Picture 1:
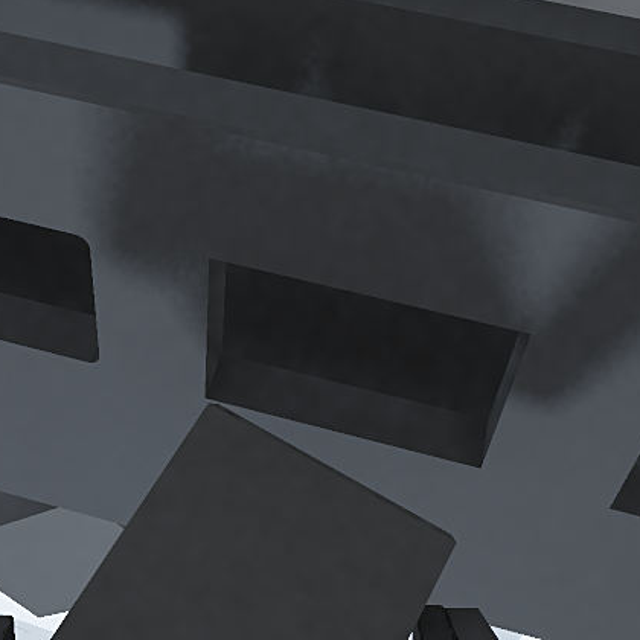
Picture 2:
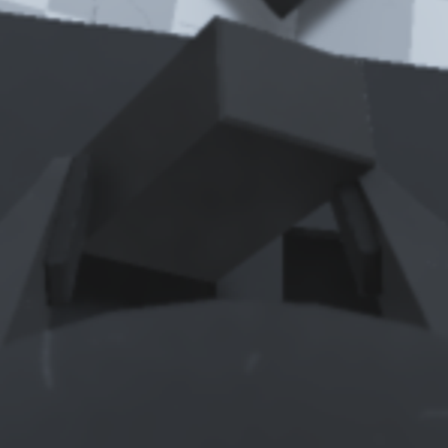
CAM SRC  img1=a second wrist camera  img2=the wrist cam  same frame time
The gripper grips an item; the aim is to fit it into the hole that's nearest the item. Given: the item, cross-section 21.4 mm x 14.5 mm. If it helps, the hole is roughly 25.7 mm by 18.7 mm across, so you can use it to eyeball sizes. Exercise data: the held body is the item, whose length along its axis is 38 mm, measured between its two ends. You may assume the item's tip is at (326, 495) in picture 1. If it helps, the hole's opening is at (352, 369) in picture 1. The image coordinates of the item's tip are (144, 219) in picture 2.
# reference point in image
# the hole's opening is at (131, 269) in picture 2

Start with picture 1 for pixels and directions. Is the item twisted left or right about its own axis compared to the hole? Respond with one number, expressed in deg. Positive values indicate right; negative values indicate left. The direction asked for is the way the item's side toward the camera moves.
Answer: 2
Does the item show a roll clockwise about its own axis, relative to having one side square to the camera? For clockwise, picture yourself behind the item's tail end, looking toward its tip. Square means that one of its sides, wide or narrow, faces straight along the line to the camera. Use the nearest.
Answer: no
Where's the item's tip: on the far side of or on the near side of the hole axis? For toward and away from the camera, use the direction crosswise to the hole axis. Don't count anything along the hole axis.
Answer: far side
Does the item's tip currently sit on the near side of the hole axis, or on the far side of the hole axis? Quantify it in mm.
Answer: far side, 5 mm
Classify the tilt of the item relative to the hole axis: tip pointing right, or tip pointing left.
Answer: right
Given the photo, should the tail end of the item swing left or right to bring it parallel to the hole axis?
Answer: right
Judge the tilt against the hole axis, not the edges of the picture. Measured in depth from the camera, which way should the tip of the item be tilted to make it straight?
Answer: Away from the camera
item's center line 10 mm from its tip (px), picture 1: (263, 603)
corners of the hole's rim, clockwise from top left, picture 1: (208, 257), (531, 334), (480, 468), (204, 398)
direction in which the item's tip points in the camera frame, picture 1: [0.51, -0.74, 0.45]
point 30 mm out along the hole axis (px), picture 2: (182, 224)
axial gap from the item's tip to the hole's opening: 9 mm
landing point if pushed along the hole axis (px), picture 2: (131, 233)
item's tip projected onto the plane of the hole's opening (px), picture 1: (349, 406)
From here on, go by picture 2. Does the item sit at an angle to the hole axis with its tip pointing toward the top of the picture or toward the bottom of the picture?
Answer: down
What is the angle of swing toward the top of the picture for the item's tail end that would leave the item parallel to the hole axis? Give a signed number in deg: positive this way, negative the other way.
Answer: -12
